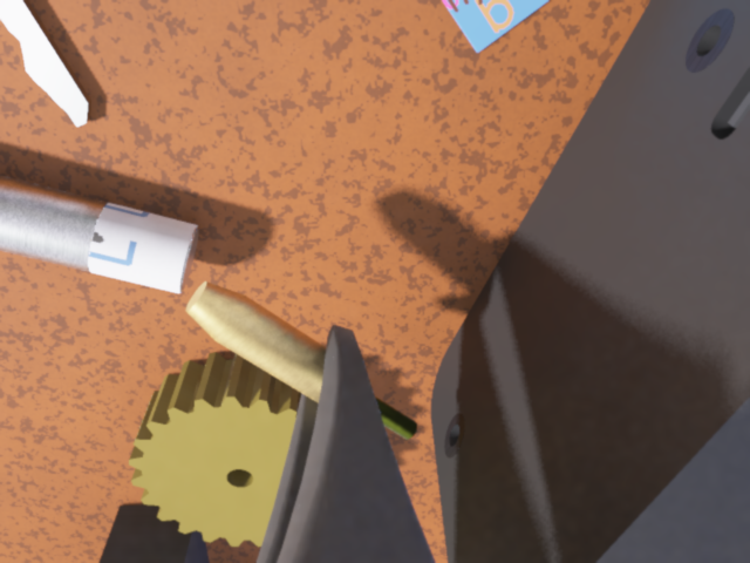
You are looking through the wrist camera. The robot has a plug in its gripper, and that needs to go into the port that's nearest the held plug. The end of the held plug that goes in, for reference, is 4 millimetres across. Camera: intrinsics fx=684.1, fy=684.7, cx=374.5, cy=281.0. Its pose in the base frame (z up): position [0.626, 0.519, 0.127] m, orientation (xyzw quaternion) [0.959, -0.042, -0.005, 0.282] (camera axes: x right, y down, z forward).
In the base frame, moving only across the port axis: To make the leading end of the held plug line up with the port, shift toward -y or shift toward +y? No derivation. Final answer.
+y
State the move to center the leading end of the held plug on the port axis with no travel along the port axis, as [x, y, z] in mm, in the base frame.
[0.4, 0.7, -1.4]
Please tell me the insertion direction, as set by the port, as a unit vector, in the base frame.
[0.89, -0.45, 0.00]
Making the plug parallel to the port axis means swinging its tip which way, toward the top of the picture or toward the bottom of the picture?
up
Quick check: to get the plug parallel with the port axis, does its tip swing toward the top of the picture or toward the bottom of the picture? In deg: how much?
13.6 degrees up
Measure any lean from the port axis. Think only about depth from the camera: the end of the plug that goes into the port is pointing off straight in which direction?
Away from the camera
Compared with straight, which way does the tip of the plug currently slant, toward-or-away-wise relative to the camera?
Away from the camera
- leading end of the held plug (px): (412, 431)
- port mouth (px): (454, 435)
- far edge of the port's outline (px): (450, 434)
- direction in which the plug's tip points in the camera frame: [0.75, 0.54, 0.37]
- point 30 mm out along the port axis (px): (314, 395)
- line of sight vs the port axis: 67.8 degrees
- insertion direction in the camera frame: [0.93, 0.31, 0.21]
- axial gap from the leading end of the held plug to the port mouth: 9.0 mm
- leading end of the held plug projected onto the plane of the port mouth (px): (453, 443)
